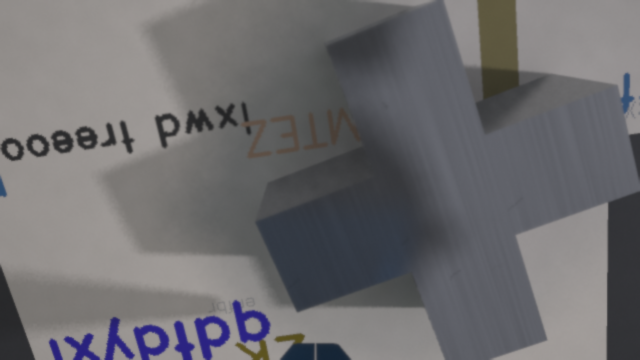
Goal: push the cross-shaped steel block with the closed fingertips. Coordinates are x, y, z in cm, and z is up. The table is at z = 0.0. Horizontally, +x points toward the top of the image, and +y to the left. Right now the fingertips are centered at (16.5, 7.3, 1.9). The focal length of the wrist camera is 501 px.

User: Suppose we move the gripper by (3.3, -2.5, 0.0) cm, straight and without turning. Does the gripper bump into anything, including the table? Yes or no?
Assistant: Yes
